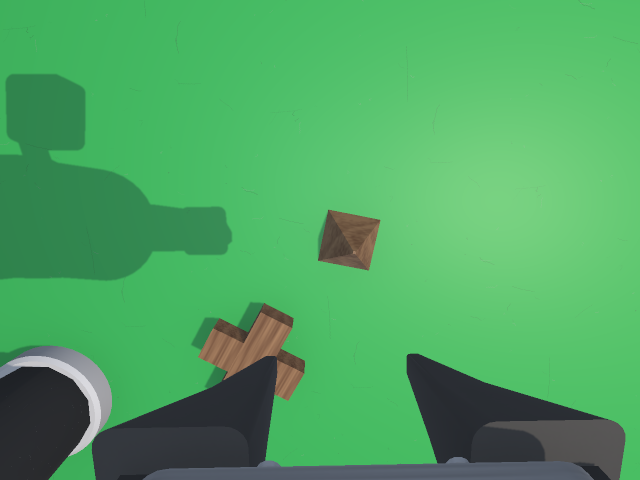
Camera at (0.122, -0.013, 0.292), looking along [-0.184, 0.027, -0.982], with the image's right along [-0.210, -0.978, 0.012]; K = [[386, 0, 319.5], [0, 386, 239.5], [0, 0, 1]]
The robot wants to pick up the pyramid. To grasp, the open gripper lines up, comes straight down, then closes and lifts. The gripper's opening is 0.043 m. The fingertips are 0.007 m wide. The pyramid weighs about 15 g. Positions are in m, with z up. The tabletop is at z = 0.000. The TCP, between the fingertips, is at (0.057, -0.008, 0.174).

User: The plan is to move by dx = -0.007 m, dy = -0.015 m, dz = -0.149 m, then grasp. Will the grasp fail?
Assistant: Yes

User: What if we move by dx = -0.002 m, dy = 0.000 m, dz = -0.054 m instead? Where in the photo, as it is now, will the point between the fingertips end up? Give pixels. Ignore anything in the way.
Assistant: (334, 309)

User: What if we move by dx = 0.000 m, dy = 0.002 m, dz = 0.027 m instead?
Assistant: (342, 416)

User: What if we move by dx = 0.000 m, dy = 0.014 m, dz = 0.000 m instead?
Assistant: (302, 372)
